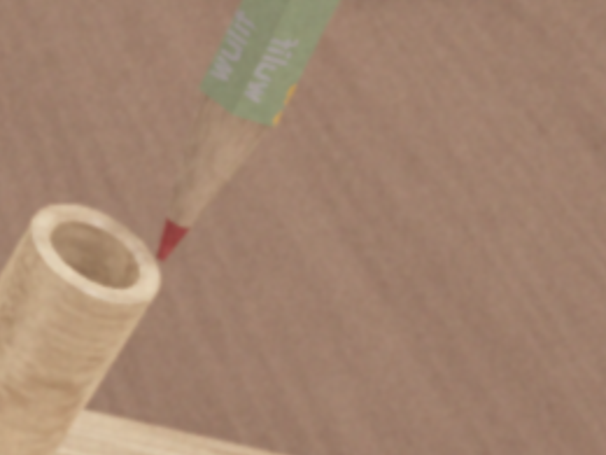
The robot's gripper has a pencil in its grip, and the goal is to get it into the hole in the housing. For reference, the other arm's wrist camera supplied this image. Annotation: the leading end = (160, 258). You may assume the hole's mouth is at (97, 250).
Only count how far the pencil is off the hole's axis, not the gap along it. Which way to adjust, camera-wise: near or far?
Near.
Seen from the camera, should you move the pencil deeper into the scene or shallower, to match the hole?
Shallower
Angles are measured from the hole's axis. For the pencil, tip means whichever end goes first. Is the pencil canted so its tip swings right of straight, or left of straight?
Right
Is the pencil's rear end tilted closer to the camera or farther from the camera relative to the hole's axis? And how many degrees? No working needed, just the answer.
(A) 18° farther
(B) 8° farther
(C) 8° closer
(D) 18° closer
B
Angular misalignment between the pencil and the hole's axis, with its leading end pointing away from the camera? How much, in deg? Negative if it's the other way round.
-8
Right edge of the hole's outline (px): (140, 277)
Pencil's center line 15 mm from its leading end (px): (220, 140)
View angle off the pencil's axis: 67°
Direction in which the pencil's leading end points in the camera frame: [-0.42, 0.85, 0.32]
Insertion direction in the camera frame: [-0.46, 0.76, 0.46]
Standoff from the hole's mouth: 1.6 mm
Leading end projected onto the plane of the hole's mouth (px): (153, 269)
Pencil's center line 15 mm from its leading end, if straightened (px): (226, 153)
